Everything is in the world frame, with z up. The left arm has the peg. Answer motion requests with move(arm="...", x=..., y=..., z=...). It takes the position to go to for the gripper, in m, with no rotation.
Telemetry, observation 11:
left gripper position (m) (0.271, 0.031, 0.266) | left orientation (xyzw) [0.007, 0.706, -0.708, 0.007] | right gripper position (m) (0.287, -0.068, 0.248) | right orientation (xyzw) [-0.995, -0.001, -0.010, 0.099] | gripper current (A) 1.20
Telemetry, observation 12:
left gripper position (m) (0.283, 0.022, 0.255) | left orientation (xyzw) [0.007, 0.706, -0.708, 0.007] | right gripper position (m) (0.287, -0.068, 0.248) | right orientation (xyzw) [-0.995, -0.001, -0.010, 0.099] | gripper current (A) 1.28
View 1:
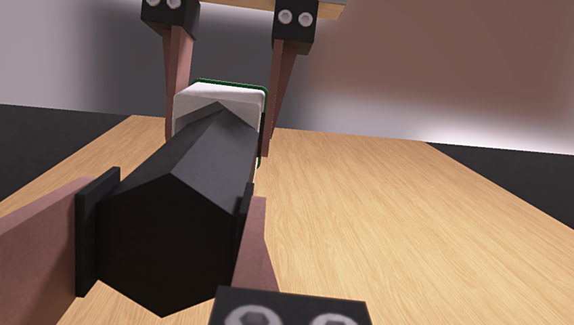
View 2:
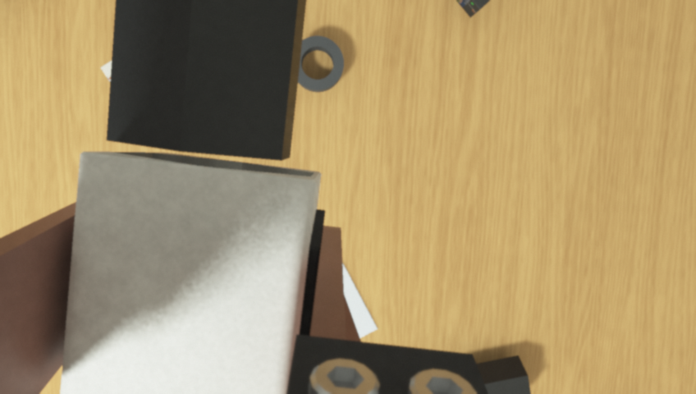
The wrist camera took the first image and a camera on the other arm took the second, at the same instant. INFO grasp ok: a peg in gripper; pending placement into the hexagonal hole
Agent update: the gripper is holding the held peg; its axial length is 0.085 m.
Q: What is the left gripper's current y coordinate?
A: 0.022 m
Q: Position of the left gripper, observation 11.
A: (0.271, 0.031, 0.266)
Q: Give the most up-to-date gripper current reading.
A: 1.28 A
